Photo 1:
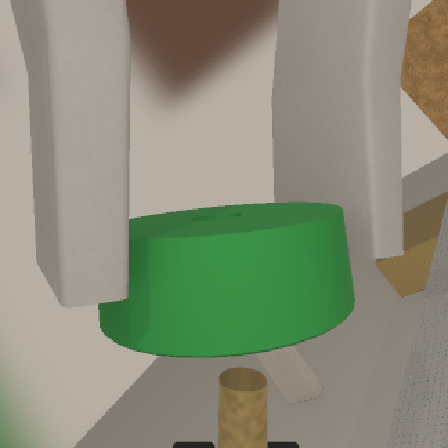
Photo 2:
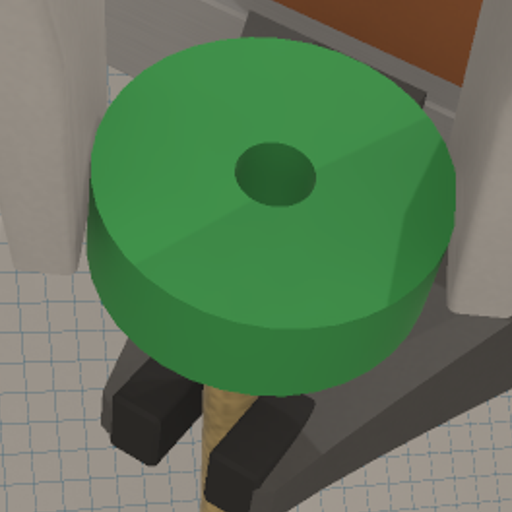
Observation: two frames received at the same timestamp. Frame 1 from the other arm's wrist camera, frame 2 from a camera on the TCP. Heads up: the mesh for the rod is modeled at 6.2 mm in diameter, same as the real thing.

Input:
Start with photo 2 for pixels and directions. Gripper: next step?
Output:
Tilt the held ring's tail end 5 degrees to the left and 4 degrees further from the camera, pivoting on its leading end. Move the held ring 2 mm to the left and 1 mm further from the camera. Then slide it straight on.
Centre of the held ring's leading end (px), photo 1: [225, 302]
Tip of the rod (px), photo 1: [243, 379]
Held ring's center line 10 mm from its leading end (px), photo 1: [218, 225]
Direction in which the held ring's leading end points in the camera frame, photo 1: [0.10, 0.99, -0.12]
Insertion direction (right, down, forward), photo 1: [-0.02, 0.99, -0.11]
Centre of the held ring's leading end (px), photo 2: [258, 249]
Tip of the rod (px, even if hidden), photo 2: [236, 299]
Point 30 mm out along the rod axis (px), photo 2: [248, 73]
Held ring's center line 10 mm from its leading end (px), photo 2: [273, 182]
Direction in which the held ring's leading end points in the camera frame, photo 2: [-0.08, 0.51, 0.86]
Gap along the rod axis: 9 mm
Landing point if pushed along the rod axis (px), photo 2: [254, 311]
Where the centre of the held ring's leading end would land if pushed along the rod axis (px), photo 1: [224, 377]
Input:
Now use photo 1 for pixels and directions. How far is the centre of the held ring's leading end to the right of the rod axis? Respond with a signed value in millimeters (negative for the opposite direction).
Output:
-2
